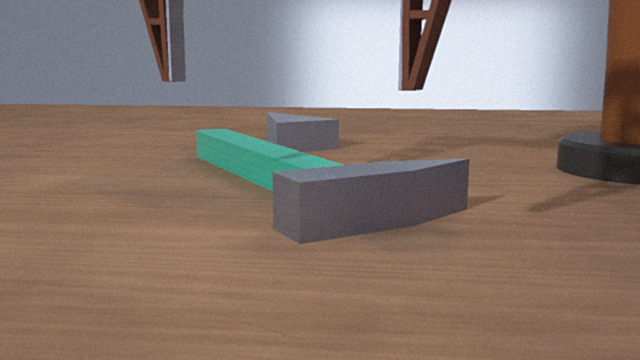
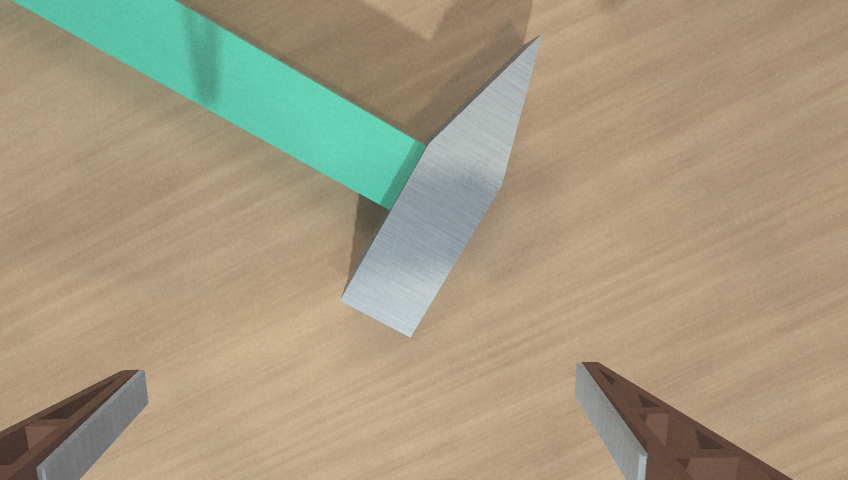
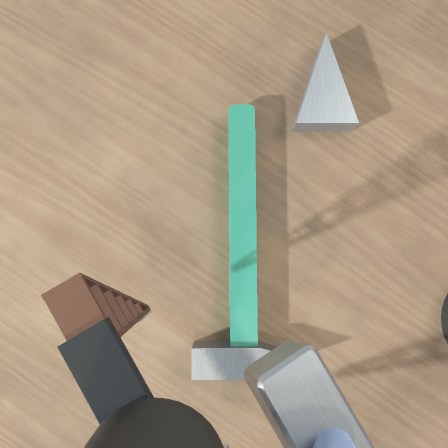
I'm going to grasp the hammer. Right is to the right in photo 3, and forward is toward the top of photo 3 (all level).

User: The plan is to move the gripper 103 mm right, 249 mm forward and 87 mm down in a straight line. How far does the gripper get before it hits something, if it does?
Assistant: About 151 mm
